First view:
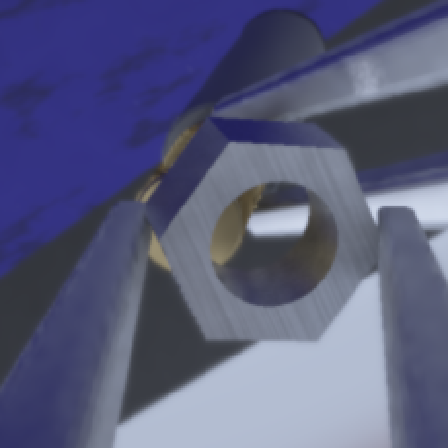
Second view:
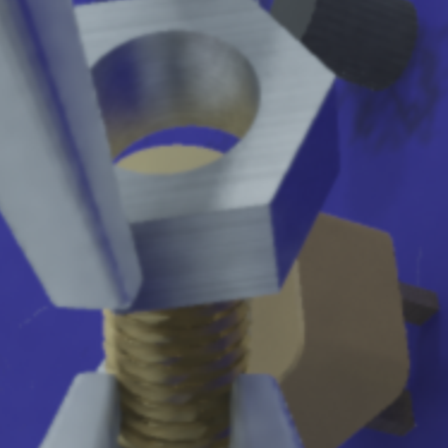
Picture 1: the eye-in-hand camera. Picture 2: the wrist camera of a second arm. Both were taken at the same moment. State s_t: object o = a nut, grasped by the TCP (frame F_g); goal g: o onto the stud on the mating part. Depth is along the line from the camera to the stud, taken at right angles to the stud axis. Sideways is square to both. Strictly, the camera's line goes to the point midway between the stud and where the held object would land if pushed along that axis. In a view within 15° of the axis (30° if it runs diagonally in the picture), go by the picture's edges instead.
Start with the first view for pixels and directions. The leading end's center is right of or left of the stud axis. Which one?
right
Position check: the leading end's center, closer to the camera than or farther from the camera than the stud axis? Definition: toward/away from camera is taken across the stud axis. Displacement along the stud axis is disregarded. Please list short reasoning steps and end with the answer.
The first view: leading end at (250, 211), stud at (187, 223)
The second view: leading end at (184, 193), stud at (178, 182)
Let g be the gap along the axis, d the offset away from the first view's camera, and s the offset to the right in the first view
s ≈ 7.0 mm
In the first view it looks -5.5 mm out along the axis: 0.36 g + 0.93 d - 0.05 s = -5.5
In the second view it looks -1.1 mm out along the axis: 0.85 g + 0.37 d - 0.38 s = -1.1
Solving: g = 5.1 mm, d = -7.5 mm
Answer: closer
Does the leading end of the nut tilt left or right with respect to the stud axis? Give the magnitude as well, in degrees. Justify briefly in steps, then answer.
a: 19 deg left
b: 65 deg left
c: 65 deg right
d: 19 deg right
Leading end at (250, 211)
10 mm back along its center line: (268, 235)
If it were straight, that would be at (239, 236)
The difference has a component of 25.3 px right
At about 7.85 px/mm, that's 25.3 / 7.85 = 3.2 mm
Its rear end leans asin(3.2 / 10) = 19° that way, so its leading end points left
Answer: a
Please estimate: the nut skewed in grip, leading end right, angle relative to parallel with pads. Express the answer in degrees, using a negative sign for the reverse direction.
-16
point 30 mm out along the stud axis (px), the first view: (142, 303)
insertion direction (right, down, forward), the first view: [0.12, -0.24, 0.96]
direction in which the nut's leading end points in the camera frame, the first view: [-0.25, -0.24, 0.94]
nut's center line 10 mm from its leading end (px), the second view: (171, 126)
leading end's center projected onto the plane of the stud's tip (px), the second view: (184, 239)
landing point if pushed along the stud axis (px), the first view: (255, 200)
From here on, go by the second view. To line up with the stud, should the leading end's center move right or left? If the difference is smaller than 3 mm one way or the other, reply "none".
none
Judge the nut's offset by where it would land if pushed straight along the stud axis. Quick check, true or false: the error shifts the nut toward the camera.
True
